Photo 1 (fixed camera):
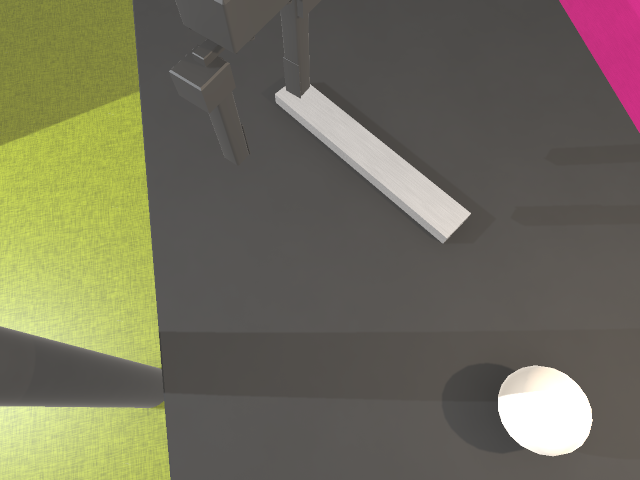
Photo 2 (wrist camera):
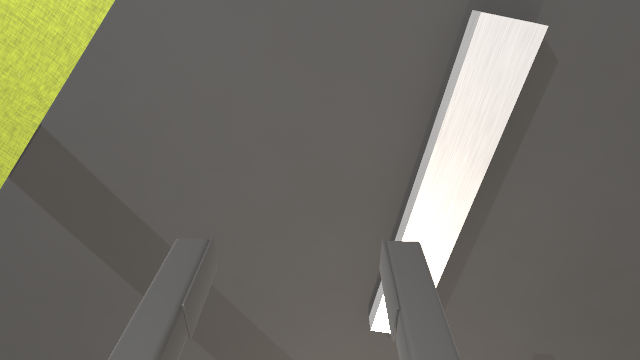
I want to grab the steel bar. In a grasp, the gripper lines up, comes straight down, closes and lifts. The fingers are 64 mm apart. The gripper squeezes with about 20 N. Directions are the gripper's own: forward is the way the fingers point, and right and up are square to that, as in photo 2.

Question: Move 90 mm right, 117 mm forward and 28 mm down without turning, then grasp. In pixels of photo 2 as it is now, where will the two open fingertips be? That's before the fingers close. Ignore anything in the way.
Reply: (394, 178) and (488, 179)

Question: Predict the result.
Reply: It swings in the fingers, since they grip too far from its center of mass.
